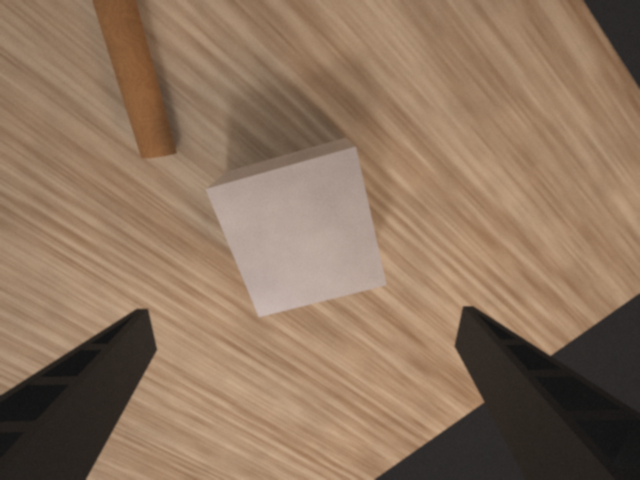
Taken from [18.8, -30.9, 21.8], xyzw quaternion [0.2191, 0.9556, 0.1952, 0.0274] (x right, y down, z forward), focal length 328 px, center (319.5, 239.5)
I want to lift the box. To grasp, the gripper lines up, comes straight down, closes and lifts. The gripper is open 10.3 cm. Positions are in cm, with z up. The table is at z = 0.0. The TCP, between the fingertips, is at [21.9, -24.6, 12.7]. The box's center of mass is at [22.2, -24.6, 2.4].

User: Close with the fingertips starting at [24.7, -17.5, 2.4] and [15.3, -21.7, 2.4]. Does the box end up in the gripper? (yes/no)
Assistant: no
